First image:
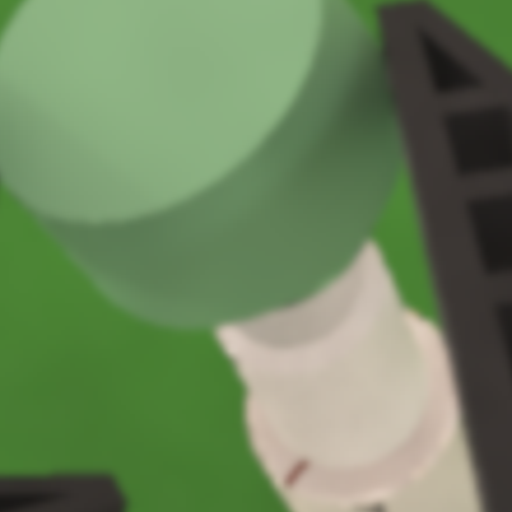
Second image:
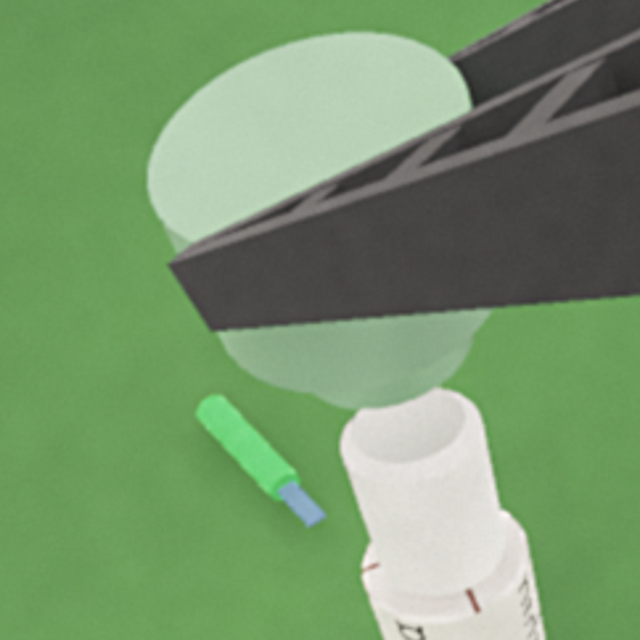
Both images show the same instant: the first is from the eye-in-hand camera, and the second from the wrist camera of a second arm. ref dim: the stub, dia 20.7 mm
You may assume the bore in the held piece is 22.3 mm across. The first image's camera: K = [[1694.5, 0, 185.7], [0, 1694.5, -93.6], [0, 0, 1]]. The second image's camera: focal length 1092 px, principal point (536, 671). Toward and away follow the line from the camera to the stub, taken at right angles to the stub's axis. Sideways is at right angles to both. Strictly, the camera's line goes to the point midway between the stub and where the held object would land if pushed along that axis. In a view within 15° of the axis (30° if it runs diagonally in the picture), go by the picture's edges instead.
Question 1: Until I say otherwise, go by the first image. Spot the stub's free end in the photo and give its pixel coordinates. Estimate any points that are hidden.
(292, 281)
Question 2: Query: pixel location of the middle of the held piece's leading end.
(277, 209)
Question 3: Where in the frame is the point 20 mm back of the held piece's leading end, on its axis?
(196, 112)
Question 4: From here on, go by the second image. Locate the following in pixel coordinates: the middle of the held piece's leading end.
(385, 341)
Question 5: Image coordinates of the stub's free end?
(408, 423)
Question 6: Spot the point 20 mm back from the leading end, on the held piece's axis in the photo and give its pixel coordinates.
(338, 219)
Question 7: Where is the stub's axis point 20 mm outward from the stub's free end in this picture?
(375, 303)
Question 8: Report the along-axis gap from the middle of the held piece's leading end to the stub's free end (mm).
13 mm
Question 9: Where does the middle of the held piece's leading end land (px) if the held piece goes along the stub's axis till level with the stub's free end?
(405, 413)
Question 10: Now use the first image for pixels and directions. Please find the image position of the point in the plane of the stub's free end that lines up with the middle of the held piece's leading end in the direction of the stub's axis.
(306, 268)
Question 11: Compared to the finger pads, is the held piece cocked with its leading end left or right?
Right
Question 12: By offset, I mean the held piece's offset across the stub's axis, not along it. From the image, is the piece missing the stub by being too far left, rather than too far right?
No
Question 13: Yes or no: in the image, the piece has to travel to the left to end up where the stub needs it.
Yes
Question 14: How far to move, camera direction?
1 mm toward the camera.
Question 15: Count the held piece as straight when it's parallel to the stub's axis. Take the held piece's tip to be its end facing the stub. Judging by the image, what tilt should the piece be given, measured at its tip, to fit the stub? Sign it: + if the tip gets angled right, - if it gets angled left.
-8°
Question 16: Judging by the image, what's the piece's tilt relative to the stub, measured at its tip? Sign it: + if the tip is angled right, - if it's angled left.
8°
